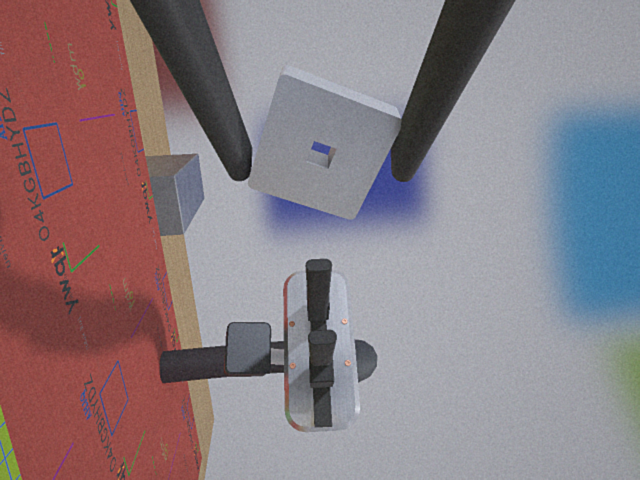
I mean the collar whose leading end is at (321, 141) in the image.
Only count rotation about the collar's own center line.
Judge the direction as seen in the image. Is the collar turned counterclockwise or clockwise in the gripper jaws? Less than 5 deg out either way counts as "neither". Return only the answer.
clockwise
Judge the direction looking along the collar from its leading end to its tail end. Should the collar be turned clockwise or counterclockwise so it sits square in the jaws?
clockwise
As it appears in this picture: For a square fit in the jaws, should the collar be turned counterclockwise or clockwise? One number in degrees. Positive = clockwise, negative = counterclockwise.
-20.2
